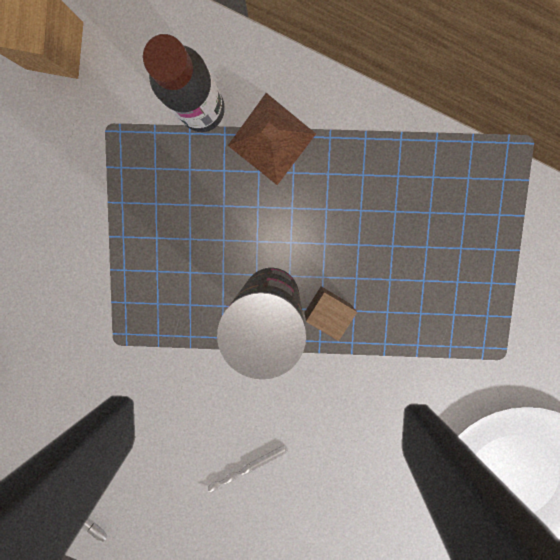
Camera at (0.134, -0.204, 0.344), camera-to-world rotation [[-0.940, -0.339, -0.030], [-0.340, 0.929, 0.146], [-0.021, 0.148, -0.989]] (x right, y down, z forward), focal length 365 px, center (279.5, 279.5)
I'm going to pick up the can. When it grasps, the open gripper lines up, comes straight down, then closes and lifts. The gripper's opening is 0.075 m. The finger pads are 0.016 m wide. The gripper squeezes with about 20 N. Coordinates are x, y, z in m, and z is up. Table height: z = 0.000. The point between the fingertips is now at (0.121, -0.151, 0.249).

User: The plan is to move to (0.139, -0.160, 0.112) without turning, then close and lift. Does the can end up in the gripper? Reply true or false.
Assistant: false

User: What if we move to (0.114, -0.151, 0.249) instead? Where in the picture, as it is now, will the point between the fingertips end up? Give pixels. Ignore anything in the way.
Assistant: (291, 432)

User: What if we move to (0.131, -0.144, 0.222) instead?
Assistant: (237, 391)

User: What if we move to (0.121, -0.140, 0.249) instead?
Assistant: (254, 457)

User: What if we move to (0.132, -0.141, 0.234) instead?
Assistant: (227, 414)
